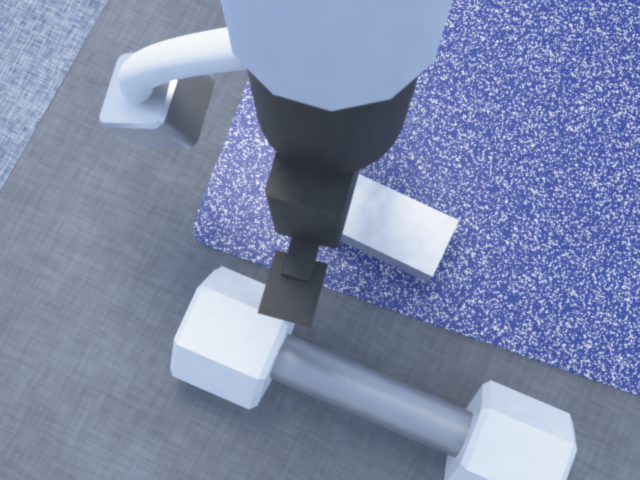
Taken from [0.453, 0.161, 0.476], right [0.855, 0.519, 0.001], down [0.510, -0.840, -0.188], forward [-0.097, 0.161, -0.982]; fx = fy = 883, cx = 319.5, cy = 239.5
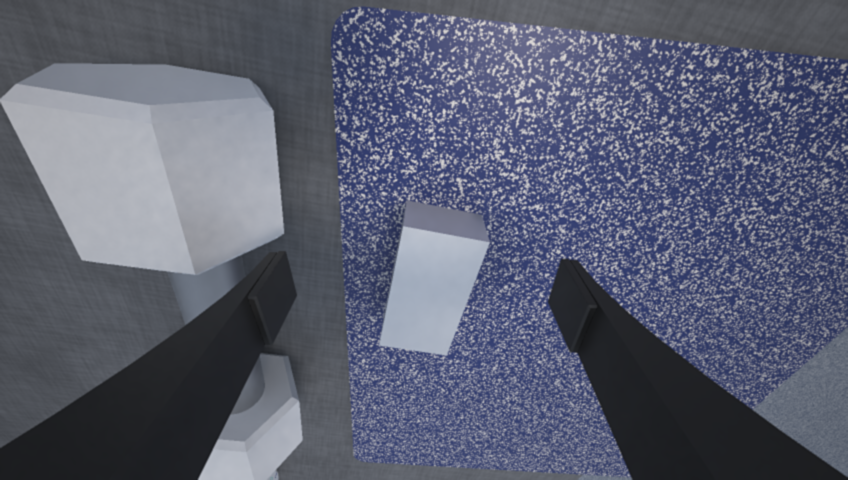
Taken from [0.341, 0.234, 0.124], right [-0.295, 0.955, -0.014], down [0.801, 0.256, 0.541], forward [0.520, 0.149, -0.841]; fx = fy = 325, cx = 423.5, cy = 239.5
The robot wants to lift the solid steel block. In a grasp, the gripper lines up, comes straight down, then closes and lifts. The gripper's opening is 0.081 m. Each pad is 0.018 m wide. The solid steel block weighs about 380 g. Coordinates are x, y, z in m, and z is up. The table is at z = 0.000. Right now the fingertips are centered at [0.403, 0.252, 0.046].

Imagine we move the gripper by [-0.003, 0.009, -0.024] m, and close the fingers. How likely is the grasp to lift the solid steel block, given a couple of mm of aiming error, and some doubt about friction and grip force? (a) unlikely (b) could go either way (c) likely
b

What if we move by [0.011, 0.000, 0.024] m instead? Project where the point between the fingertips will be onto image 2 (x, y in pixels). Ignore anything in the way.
[409, 364]

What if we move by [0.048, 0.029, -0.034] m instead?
[452, 320]
